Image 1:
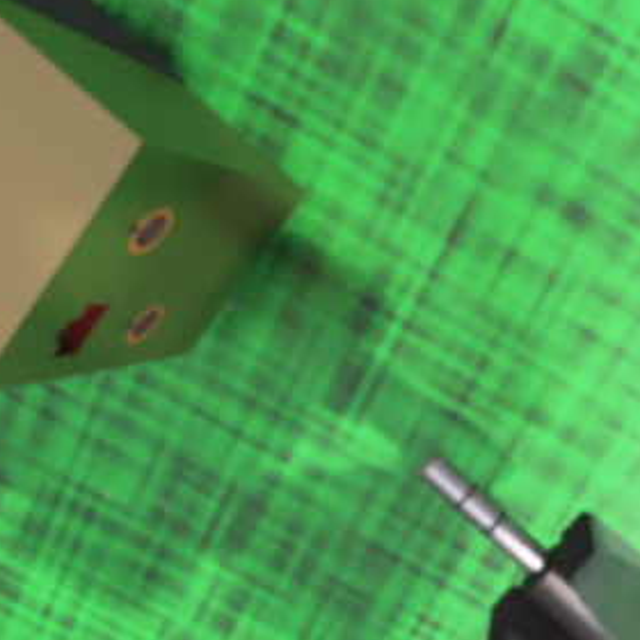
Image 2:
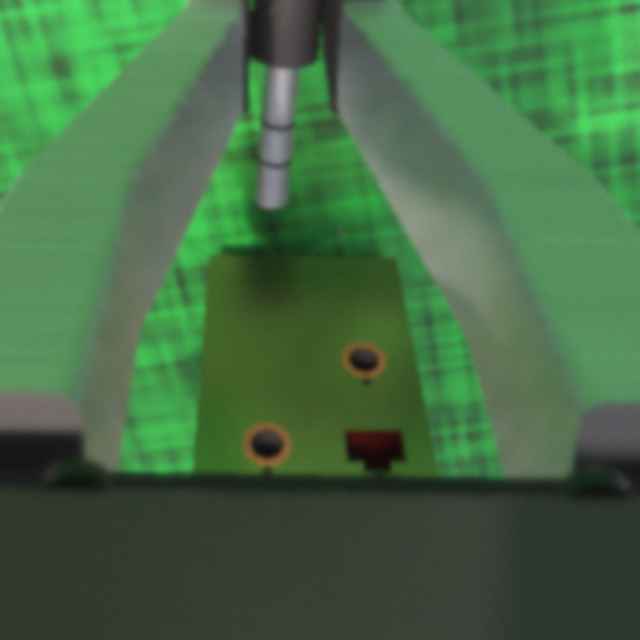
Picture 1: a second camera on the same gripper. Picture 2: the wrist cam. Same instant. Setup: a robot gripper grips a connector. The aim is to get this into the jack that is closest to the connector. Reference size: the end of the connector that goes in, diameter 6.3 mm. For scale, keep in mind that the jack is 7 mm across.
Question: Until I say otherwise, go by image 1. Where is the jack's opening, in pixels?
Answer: (151, 231)

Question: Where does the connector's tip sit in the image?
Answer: (426, 461)

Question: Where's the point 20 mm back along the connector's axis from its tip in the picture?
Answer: (504, 532)

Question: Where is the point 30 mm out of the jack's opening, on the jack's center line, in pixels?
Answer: (288, 347)

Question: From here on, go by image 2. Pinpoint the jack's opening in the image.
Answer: (267, 444)

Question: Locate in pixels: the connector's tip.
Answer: (270, 202)

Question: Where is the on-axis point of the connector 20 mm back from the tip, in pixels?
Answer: (279, 104)

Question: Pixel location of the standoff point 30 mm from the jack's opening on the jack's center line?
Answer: (269, 332)

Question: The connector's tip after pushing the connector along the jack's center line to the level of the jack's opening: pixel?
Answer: (264, 445)

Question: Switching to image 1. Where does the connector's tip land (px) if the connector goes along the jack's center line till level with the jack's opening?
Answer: (152, 228)

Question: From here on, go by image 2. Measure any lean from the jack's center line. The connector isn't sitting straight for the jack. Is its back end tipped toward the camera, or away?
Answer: Away

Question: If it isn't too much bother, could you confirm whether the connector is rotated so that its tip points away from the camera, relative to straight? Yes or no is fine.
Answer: No

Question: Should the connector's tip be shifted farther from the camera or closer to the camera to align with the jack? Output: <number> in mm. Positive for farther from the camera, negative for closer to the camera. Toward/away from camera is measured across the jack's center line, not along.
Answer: 0.4

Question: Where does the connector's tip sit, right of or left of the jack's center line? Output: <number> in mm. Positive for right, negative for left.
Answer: -0.5

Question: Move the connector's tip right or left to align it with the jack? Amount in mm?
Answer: 0.5 mm right

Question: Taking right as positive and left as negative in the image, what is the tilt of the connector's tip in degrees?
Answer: -3°

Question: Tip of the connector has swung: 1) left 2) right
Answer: 1

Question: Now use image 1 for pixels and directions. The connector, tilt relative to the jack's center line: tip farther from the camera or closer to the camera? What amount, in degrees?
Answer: 6° closer

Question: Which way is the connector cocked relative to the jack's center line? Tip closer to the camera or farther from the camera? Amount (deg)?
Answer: 6° closer
